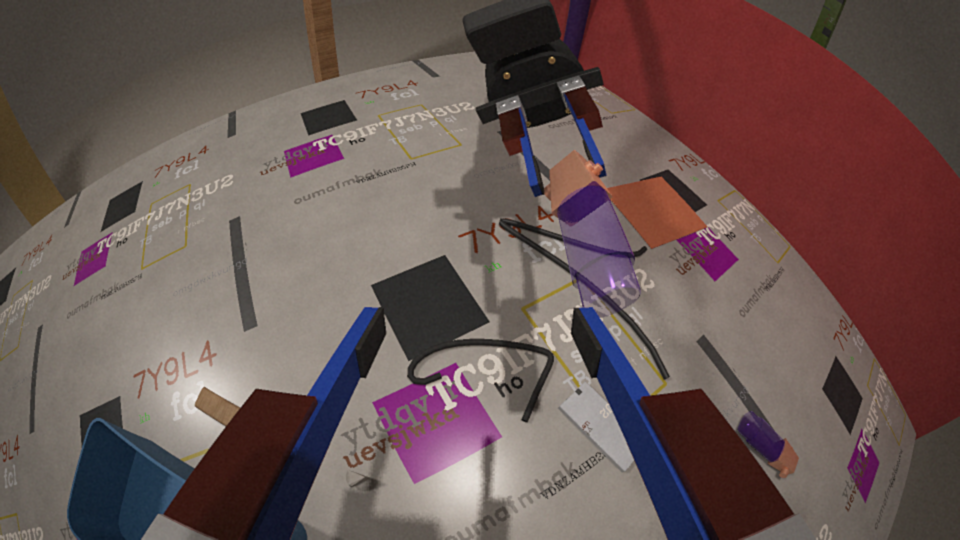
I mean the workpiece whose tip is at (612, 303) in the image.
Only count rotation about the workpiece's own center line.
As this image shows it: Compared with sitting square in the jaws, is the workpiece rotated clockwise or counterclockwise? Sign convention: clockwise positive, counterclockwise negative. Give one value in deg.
-26.6
